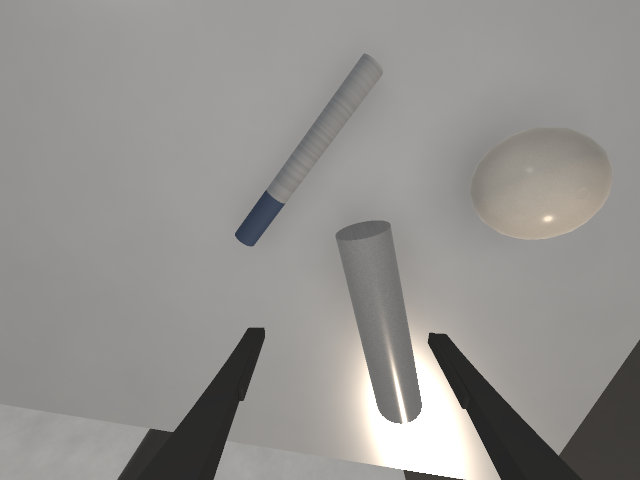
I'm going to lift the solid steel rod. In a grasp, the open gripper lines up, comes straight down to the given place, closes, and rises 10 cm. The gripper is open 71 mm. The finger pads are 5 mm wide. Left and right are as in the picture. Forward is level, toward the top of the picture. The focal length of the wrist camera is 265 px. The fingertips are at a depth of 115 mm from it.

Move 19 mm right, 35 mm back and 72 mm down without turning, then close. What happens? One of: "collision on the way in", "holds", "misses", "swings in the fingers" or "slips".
slips
